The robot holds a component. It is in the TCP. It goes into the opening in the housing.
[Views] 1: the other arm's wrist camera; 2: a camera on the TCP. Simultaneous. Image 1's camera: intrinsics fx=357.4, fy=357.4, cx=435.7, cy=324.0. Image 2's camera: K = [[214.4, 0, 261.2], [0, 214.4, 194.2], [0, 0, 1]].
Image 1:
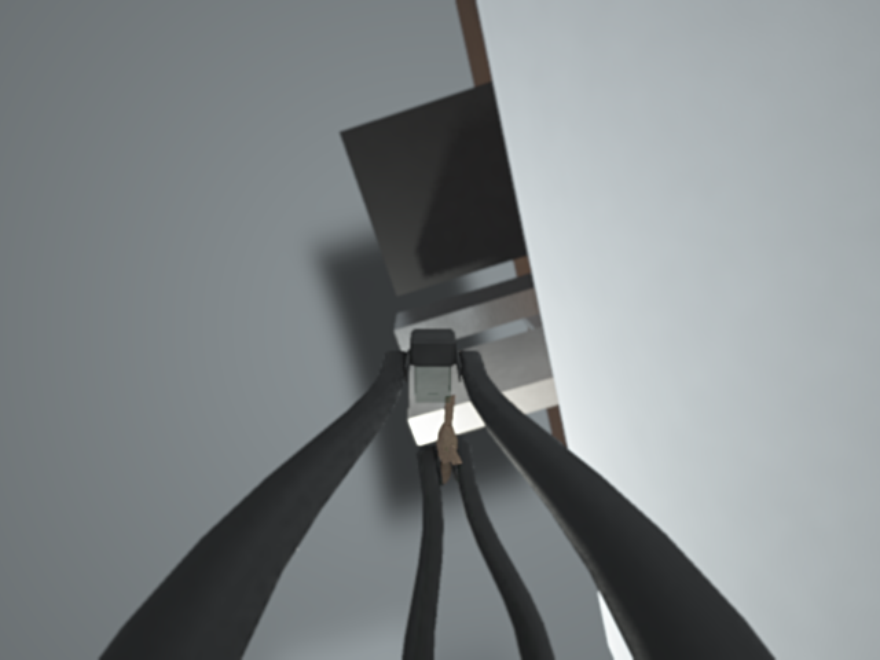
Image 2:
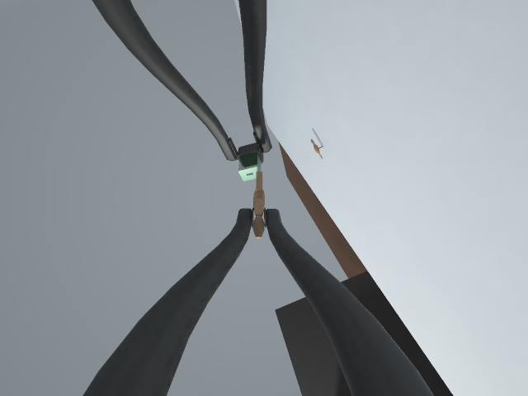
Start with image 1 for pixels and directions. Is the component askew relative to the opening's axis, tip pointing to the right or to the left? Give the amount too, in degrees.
Right, 3 deg
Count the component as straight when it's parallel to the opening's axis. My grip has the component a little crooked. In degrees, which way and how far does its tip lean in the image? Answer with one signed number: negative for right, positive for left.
-3°
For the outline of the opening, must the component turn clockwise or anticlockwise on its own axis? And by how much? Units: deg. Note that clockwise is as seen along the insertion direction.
Unclear from this view: probably between 7 deg anticlockwise and 54 deg anticlockwise. A closer look or another angle would help.
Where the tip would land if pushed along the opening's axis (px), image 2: (259, 171)
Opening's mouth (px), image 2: (249, 174)
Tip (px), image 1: (450, 396)
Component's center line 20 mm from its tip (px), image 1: (446, 438)
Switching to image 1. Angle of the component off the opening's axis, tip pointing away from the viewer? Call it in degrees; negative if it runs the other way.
-6
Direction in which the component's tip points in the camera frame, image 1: [0.05, -0.90, -0.43]
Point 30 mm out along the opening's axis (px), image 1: (432, 462)
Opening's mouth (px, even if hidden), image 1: (432, 395)
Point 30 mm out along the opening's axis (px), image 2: (248, 212)
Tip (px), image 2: (259, 172)
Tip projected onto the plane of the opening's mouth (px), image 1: (450, 395)
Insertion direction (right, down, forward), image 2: [0.00, -0.75, 0.66]
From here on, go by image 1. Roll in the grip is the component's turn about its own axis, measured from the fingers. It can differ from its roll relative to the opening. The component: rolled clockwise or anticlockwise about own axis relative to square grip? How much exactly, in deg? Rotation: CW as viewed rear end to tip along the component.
Unclear from this view: somewhere between 38 deg clockwise and 9 deg anticlockwise. I'd look again from closer, or from another side.
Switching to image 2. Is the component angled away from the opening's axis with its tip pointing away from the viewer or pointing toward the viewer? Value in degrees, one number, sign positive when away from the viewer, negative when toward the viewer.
-6
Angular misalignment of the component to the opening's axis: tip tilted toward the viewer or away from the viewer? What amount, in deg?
Toward, 6 deg
